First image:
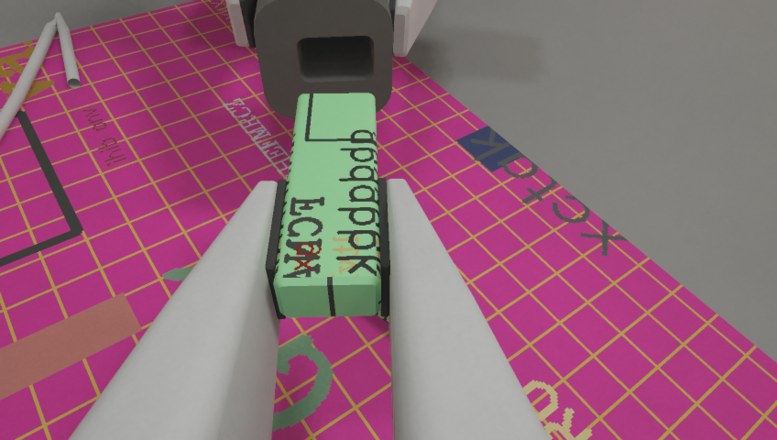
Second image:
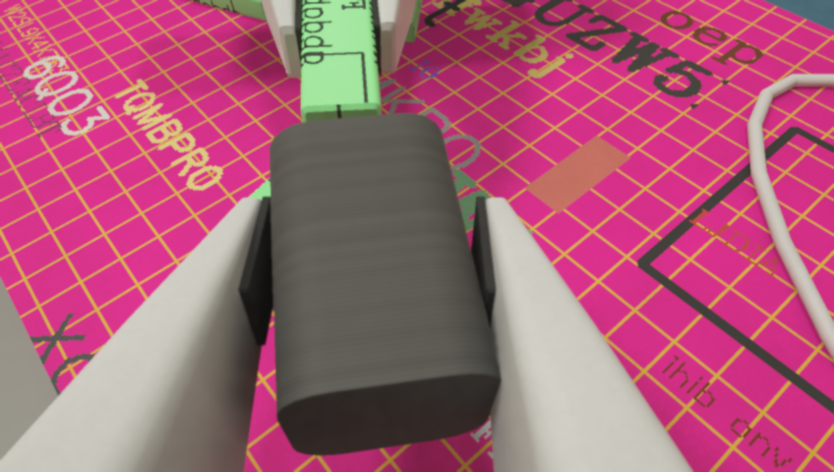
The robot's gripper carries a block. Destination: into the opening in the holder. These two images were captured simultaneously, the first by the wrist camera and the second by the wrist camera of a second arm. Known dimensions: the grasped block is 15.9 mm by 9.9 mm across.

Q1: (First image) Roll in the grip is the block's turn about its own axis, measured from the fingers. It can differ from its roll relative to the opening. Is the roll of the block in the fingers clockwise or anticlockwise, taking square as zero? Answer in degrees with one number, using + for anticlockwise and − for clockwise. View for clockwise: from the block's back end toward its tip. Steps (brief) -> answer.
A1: Across its tip, its midline runs from x=304, y=111 to x=371, y=110
Square in the fingers, that would run from x=304, y=111 to x=371, y=110
So it's rolled about 0°
Answer: 0
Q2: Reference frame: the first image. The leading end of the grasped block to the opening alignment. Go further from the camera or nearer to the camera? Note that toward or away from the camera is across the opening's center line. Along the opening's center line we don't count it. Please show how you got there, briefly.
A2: The first image: tip at x=337, y=111, opening at x=336, y=59
The second image: tip at x=342, y=125, opening at x=346, y=174
Let g be the gap along the axis, d the offset away from the first image's camera, and s the offset to the right in the first image
s ≈ -0.3 mm
In the first image it looks 10.4 mm out along the axis: 0.49 g + 0.87 d = 10.4
In the second image it looks 9.8 mm out along the axis: 0.77 g - 0.64 d = 9.8
Solving: g = 15.4 mm, d = 3.3 mm
Answer: Nearer
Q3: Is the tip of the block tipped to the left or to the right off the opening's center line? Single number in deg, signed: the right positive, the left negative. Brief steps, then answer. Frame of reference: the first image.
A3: Tip at x=337, y=111
30 mm back along its center line: x=332, y=213
If it were straight, that would be at x=342, y=210
The difference has a component of 9.8 px to the left
At about 5.78 px/mm, that's 9.8 / 5.78 = 1.7 mm
Its back end leans asin(1.7 / 30) = 3° that way, so its tip points to the right
Answer: 3
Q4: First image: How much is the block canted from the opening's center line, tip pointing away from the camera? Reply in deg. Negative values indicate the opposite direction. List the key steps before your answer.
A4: If it were straight, the block would be seen about 34° from end-on
It's seen about 36° from end-on
Its back end leans 36 - 34 = 2° further from the camera, so its tip points nearer to the camera
Answer: -2
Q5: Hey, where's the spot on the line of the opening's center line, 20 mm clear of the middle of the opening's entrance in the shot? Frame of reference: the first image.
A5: x=339, y=110
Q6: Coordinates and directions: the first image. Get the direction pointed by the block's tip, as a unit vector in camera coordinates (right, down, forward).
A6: [-0.03, -0.73, 0.69]
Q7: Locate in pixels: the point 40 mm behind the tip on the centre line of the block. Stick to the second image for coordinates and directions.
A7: x=337, y=5
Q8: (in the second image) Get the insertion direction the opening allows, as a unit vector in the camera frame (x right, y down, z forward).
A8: [0.15, 0.83, -0.54]
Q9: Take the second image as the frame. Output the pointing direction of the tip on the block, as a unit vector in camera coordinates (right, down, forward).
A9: [0.10, 0.82, -0.56]
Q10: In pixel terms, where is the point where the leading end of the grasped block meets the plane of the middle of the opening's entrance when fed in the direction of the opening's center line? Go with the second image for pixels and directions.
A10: x=349, y=185
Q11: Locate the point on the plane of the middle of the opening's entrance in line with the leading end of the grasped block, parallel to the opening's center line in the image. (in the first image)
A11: x=335, y=72
